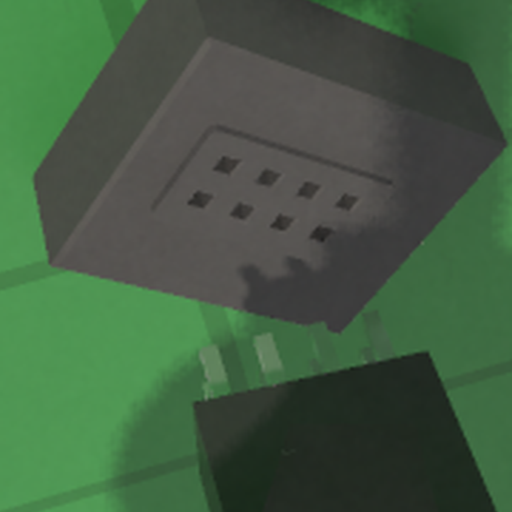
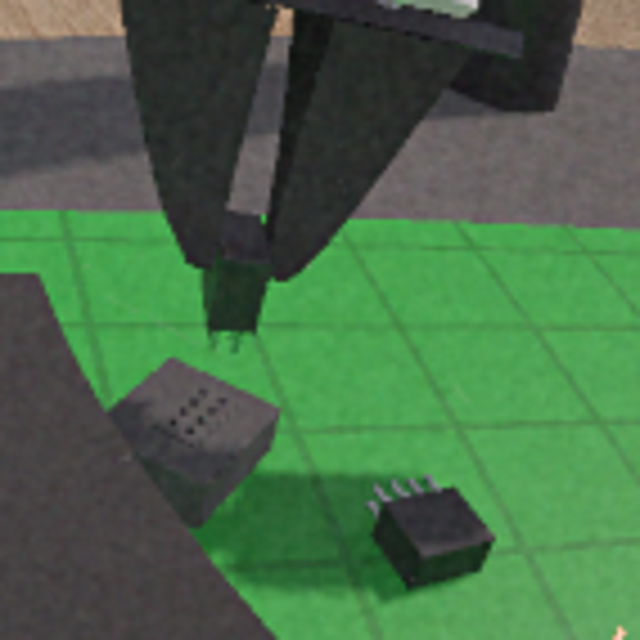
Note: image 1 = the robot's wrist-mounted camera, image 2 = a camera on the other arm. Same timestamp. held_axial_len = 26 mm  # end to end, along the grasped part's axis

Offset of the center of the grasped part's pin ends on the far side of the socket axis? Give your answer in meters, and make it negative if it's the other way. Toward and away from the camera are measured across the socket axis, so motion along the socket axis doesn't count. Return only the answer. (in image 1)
-0.003
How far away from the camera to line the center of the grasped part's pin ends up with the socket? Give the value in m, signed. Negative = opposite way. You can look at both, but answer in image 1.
0.003
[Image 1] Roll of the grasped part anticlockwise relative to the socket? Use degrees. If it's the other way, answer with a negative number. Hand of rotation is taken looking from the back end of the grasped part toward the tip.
34
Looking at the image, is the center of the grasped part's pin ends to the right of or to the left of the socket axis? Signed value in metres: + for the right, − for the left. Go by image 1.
-0.003
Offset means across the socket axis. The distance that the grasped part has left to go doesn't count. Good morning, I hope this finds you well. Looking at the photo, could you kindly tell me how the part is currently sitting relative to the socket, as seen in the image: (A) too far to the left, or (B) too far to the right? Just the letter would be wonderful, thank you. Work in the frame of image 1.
A
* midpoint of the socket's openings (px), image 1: (276, 203)
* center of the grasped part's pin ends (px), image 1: (290, 351)
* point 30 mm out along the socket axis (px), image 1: (352, 435)
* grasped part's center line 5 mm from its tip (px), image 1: (304, 392)
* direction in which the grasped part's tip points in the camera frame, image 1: [-0.29, -0.73, 0.62]
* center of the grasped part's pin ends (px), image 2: (220, 331)
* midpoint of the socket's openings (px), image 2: (196, 411)
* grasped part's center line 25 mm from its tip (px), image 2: (241, 240)
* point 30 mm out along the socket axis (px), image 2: (217, 307)
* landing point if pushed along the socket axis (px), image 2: (205, 402)
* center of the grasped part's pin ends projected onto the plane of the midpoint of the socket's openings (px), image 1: (240, 192)
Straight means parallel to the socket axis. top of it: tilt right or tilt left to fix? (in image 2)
left
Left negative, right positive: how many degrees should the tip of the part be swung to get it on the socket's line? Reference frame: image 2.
2°
